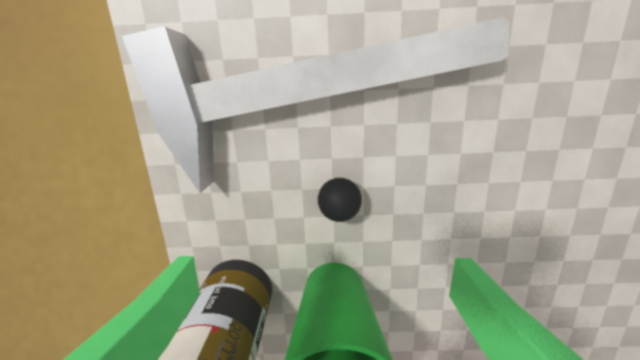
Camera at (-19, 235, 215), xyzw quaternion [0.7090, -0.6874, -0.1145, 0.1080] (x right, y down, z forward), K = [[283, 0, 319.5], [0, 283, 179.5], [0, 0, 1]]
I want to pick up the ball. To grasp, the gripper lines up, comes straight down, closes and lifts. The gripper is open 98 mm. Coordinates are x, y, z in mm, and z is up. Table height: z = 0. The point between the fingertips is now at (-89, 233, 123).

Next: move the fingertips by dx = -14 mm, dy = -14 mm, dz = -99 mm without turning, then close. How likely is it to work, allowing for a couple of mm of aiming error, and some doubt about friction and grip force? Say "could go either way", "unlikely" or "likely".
could go either way
